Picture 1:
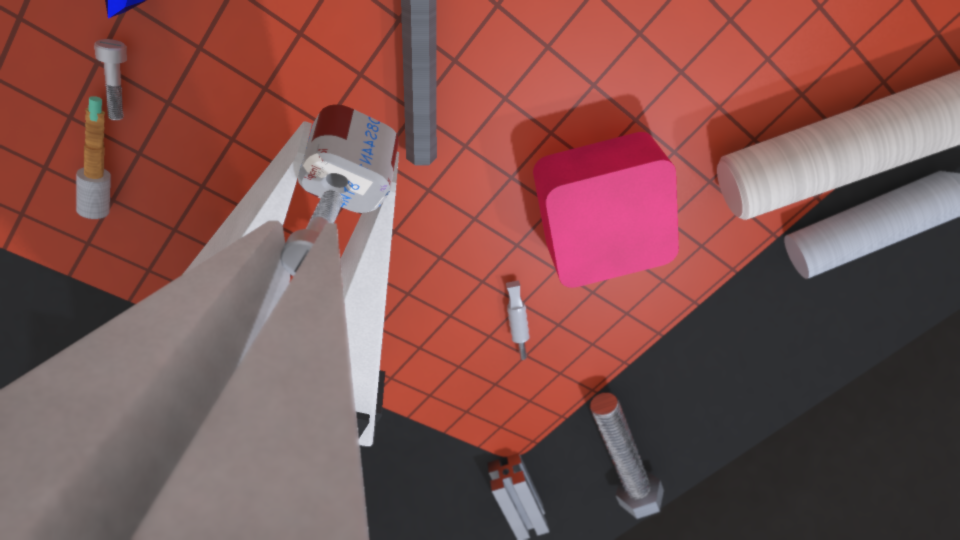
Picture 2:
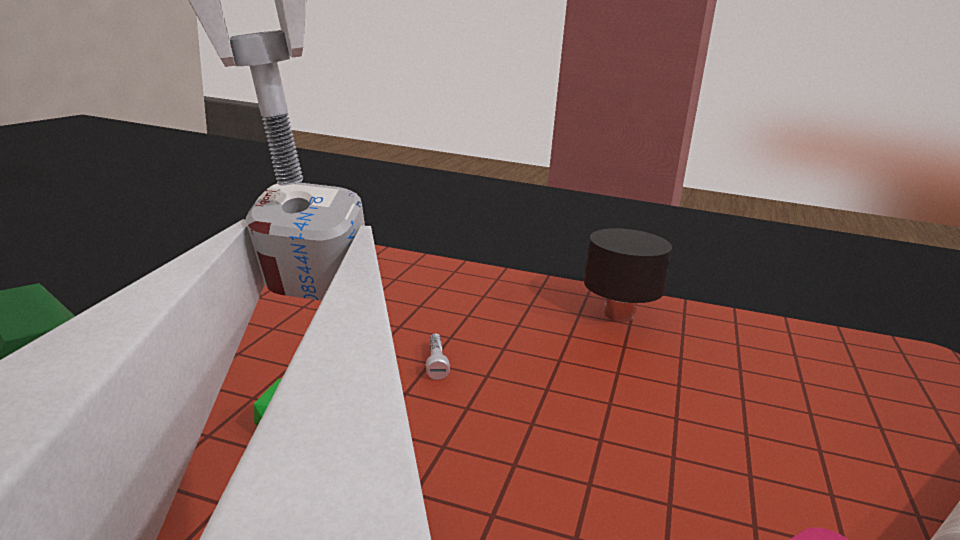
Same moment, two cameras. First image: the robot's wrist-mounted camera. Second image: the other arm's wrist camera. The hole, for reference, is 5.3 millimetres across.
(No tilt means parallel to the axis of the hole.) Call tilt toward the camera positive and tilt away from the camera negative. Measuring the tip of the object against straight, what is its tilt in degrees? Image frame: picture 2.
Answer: +21°

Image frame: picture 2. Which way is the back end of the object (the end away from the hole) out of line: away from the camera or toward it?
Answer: Away from the camera

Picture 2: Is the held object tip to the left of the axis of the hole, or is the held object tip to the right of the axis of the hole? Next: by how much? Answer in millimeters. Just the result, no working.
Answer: 0.0 mm

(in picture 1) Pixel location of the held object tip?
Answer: x=332, y=198

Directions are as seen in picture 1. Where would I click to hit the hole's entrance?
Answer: x=336, y=183

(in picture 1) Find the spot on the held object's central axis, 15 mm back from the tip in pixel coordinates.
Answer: x=317, y=231

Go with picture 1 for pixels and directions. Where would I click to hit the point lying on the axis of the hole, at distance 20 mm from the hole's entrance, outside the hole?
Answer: x=320, y=250

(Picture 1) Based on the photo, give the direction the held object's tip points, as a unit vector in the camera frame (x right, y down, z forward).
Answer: [0.04, -0.56, 0.83]

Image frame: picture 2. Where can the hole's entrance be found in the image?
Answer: x=294, y=201

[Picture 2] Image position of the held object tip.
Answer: x=290, y=181

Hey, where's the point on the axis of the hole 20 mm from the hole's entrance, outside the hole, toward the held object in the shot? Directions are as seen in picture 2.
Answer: x=273, y=110

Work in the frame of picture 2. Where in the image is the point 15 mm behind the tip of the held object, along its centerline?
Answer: x=272, y=102

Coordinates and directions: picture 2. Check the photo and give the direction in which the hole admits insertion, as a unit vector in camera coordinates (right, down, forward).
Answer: [-0.01, 0.73, 0.68]

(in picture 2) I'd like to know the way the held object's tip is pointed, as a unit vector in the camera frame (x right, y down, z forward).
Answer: [0.11, 0.91, 0.39]

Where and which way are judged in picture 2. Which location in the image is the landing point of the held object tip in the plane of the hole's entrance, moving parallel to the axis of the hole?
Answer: x=294, y=201

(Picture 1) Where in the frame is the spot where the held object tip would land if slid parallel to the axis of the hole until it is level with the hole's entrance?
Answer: x=336, y=183

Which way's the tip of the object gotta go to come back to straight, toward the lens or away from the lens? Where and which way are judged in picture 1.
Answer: Toward

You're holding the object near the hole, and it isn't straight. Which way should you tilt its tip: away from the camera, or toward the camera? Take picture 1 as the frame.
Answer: toward
